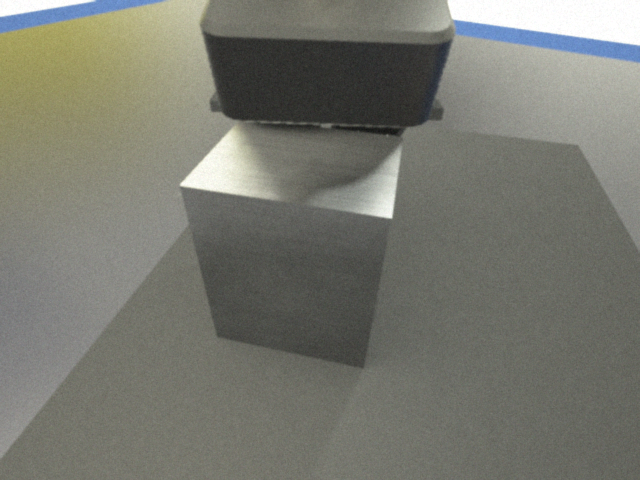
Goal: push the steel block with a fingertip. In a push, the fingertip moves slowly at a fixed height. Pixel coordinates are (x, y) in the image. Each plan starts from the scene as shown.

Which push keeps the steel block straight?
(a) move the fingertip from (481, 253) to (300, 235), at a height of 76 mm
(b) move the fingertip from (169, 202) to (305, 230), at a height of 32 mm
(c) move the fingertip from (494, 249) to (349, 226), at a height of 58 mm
(c)
